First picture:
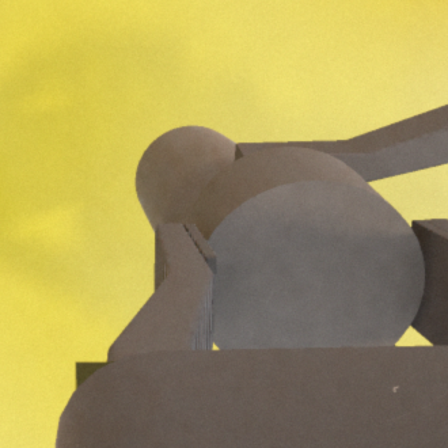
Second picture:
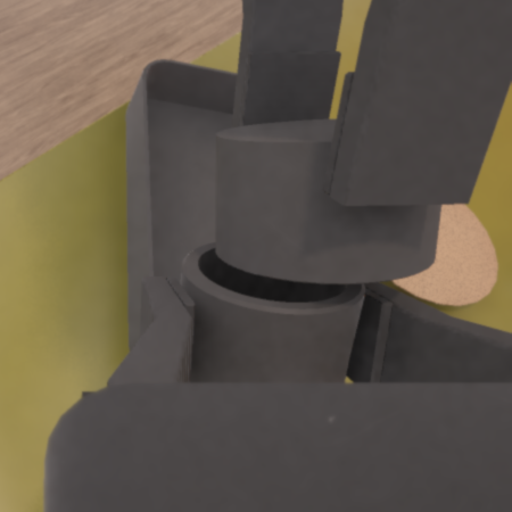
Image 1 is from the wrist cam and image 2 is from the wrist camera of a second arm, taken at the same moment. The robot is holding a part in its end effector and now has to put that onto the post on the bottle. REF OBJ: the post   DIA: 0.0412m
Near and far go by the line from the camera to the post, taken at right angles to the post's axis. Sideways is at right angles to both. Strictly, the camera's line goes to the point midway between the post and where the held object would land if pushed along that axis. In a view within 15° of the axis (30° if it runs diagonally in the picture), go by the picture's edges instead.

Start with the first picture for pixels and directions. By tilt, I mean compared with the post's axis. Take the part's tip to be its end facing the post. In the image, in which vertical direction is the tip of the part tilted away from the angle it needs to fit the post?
Up
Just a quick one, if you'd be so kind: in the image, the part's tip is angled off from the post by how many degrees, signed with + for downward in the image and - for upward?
-4°
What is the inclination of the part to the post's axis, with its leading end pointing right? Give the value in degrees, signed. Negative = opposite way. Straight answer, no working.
6
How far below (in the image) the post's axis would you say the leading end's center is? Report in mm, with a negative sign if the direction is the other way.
-10.6
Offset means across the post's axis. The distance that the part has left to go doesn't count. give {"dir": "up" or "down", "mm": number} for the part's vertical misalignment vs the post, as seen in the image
{"dir": "up", "mm": 10.6}
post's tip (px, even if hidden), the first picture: (271, 271)
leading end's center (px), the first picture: (280, 237)
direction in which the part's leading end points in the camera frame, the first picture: [0.10, -0.33, 0.94]
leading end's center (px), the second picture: (317, 250)
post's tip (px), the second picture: (270, 269)
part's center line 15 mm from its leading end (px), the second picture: (321, 188)
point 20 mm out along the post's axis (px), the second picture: (283, 189)
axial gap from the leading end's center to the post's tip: 4.8 mm
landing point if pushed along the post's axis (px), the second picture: (313, 269)
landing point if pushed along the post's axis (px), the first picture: (274, 232)
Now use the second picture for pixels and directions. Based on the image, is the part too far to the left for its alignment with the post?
No
